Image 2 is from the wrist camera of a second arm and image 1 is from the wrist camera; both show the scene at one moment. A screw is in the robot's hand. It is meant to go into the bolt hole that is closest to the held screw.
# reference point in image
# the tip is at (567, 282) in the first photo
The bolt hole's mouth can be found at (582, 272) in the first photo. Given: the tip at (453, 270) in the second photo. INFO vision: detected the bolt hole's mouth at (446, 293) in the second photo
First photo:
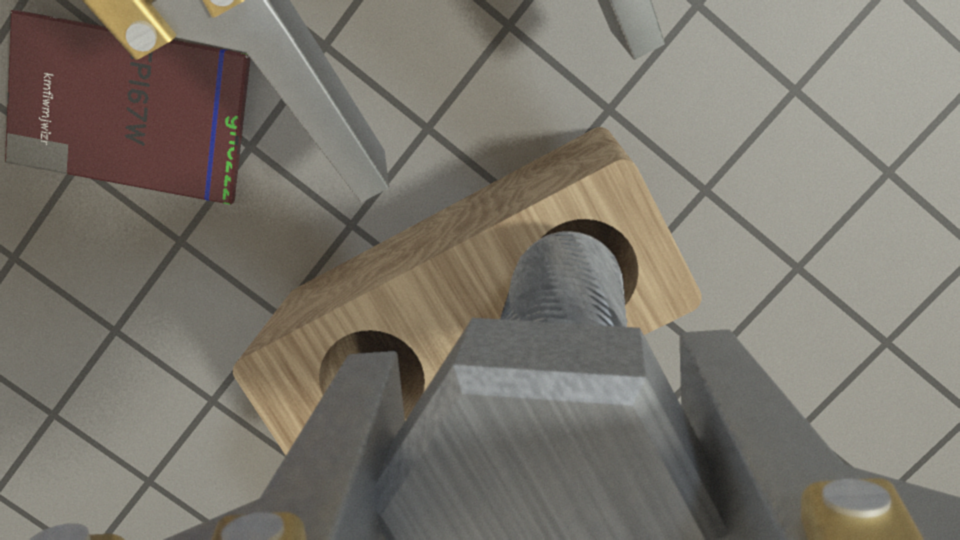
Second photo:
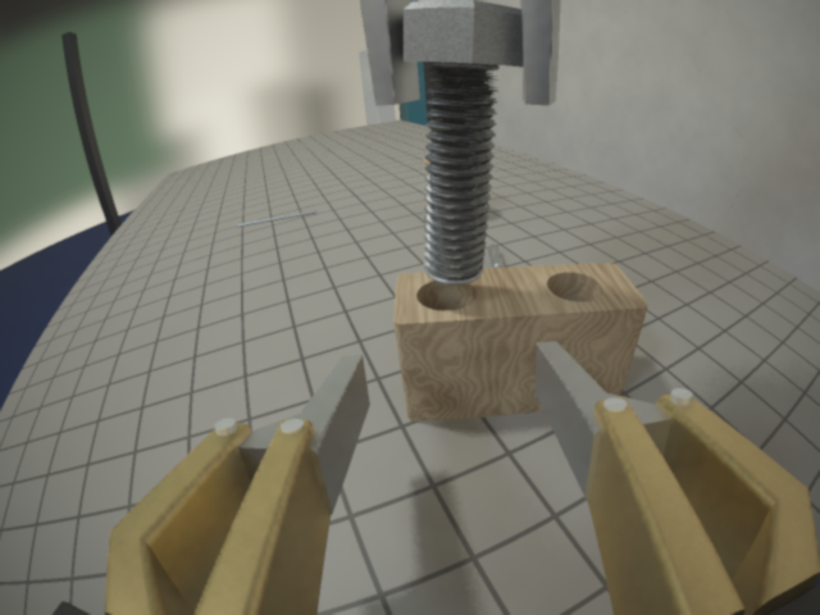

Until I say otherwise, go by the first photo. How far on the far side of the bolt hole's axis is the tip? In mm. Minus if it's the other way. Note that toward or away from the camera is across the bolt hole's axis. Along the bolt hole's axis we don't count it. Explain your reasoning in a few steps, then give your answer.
The first photo: tip at (567, 282), bolt hole at (582, 272)
The second photo: tip at (453, 270), bolt hole at (446, 293)
Let g be the gap along the axis, d the offset away from the first photo's camera, and s the offset to the right in the first photo
s ≈ -3.1 mm
In the first photo it looks 1.0 mm out along the axis: 0.29 g + 0.96 d + 0.03 s = 1.0
In the second photo it looks 7.6 mm out along the axis: 0.85 g + 0.52 d + 0.12 s = 7.6
Solving: g = 10.7 mm, d = -2.1 mm
So: -2.1

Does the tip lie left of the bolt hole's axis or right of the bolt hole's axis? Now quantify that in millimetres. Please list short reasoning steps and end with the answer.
Tip at (567, 282), bolt hole at (582, 272)
Gap along the axis ≈ 10.6 mm
Pushed straight in, it lands at (564, 266)
Its miss has a component of 16.2 px left
Scale that way ≈ 5.28 px/mm
Offset = 16.2 / 5.28 = 3.1 mm
So: Left, 3.1 mm

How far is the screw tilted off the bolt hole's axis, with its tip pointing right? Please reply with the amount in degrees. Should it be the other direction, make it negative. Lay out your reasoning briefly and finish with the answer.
Tip at (567, 282)
50 mm back along its center line: (555, 396)
If it were straight, that would be at (590, 395)
The difference has a component of 34.3 px left
At about 7.83 px/mm, that's 34.3 / 7.83 = 4.4 mm
Its back end leans asin(4.4 / 50) = 5° that way, so its tip points right
So: 5

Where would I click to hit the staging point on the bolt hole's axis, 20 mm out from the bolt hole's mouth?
(591, 305)

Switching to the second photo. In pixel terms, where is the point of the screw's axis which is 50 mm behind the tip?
(461, 116)

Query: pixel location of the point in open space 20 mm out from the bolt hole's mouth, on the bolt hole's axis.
(444, 241)

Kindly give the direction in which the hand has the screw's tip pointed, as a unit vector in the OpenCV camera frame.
[-0.01, 0.80, 0.61]

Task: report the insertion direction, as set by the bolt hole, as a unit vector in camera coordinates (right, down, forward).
[0.07, 0.81, 0.58]

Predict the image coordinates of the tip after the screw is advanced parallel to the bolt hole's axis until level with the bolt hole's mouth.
(454, 297)

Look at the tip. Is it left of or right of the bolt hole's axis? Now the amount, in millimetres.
Right, 2.6 mm

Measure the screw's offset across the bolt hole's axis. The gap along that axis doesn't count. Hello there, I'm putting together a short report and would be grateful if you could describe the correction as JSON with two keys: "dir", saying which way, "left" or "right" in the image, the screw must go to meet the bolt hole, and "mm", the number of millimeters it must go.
{"dir": "left", "mm": 2.6}
